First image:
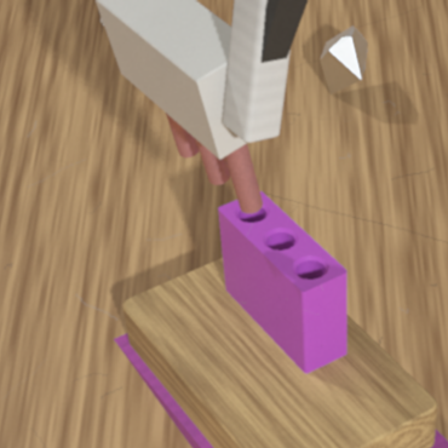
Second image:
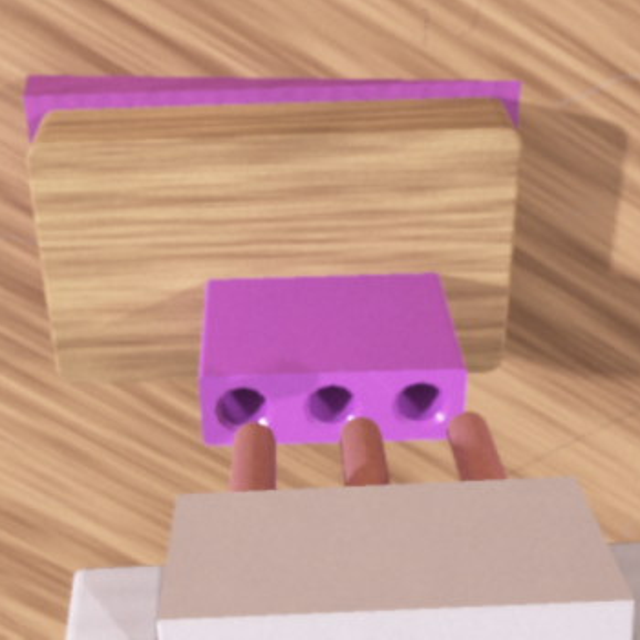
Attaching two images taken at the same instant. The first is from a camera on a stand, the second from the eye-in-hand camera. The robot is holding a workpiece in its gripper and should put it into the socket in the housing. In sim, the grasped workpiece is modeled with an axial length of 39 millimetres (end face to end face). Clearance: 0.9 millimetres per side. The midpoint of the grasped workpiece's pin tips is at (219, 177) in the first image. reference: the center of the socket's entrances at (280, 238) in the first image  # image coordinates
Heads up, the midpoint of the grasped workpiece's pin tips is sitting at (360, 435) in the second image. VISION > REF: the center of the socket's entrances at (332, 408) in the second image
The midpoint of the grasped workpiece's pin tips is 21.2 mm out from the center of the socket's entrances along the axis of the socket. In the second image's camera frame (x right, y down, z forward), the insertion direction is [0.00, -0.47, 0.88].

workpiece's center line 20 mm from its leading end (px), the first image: (196, 101)
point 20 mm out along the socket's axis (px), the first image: (276, 164)
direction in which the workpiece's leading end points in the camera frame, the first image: [0.18, 0.62, 0.76]
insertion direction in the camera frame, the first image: [0.04, 0.71, 0.70]
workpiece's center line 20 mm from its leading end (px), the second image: (375, 540)
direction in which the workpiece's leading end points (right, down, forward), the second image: [0.02, -0.30, 0.95]
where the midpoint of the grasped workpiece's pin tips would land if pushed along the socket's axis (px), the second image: (346, 328)
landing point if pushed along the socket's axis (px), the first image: (226, 256)

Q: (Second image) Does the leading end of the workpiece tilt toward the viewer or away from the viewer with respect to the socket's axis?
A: away

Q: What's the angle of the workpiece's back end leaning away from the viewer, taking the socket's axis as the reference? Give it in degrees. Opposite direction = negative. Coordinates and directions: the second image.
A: -10

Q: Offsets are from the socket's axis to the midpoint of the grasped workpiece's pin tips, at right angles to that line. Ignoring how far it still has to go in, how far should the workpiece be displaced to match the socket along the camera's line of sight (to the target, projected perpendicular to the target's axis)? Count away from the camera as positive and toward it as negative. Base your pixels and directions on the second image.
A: +12.6 mm

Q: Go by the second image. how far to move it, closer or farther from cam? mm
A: farther, 12.6 mm

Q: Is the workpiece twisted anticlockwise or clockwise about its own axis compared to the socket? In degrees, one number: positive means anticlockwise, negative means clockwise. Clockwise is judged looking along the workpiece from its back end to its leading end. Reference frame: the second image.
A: 2

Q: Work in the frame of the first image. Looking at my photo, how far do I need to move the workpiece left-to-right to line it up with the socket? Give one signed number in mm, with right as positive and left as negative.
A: +12.1 mm

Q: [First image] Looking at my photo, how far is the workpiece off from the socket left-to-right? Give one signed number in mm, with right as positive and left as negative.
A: -12.1 mm
